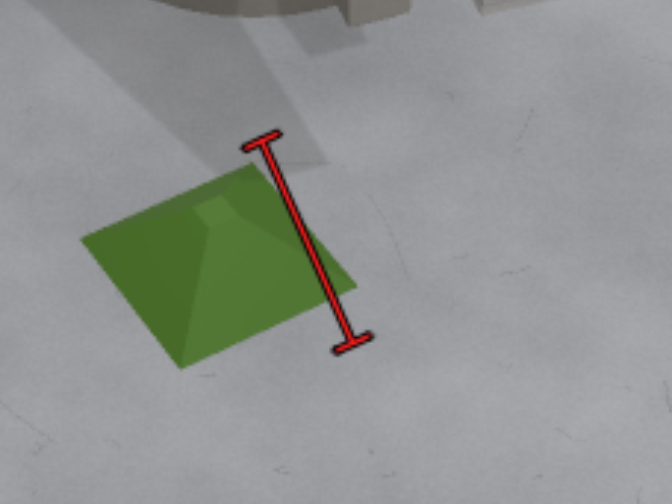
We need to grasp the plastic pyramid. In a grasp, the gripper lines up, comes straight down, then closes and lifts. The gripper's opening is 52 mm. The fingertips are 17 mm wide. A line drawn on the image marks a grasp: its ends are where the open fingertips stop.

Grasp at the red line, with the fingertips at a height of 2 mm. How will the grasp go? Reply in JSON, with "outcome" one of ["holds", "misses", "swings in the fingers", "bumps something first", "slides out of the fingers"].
{"outcome": "slides out of the fingers"}
